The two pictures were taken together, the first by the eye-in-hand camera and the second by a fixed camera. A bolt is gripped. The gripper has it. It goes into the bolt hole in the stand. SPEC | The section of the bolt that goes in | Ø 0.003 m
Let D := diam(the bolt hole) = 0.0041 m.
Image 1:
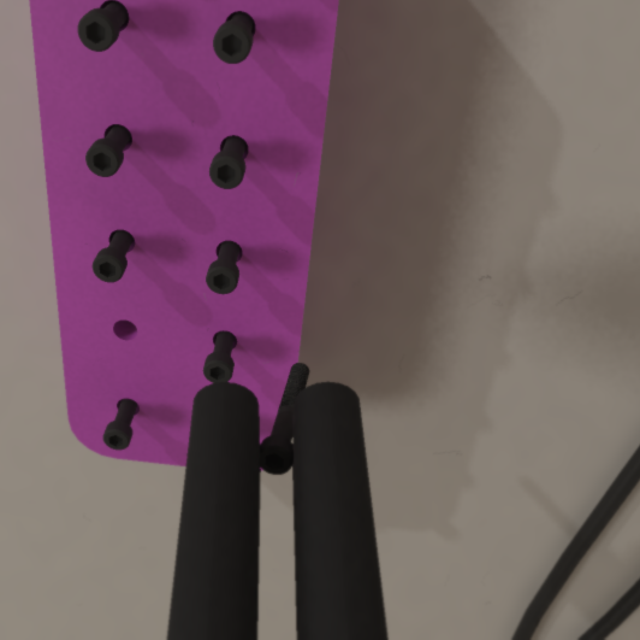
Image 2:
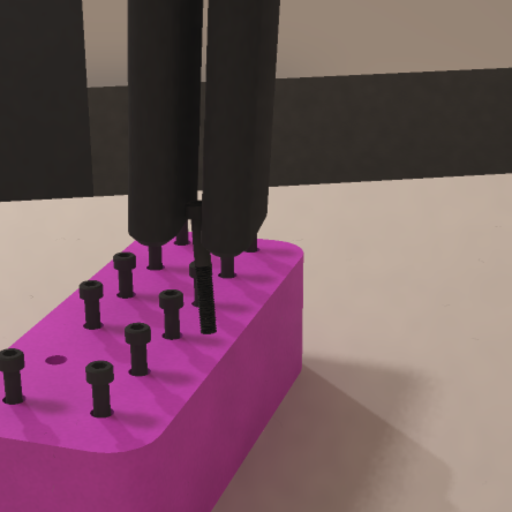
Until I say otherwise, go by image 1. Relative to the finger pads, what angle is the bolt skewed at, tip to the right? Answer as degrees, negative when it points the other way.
10

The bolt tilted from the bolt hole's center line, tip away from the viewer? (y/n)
yes

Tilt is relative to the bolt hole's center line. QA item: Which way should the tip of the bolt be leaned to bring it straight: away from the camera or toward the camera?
The tip should be leaned 5° toward the camera.

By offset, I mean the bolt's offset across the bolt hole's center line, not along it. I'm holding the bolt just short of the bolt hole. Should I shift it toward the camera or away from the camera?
I should shift it away from the camera.

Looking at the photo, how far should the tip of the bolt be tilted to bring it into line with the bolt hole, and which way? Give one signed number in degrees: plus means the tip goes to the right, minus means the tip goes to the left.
-7°

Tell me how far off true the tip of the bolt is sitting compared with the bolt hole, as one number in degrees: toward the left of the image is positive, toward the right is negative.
-7°
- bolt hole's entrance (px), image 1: (125, 330)
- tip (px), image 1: (300, 370)
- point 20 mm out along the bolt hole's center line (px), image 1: (92, 408)
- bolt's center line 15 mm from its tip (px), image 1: (284, 425)
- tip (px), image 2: (208, 332)
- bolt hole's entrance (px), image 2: (56, 360)
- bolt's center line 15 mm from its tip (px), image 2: (201, 248)
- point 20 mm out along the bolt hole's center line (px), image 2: (48, 257)
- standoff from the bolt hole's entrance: 8.5 mm
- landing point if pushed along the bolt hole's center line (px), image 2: (209, 375)
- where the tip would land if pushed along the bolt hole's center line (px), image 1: (302, 338)
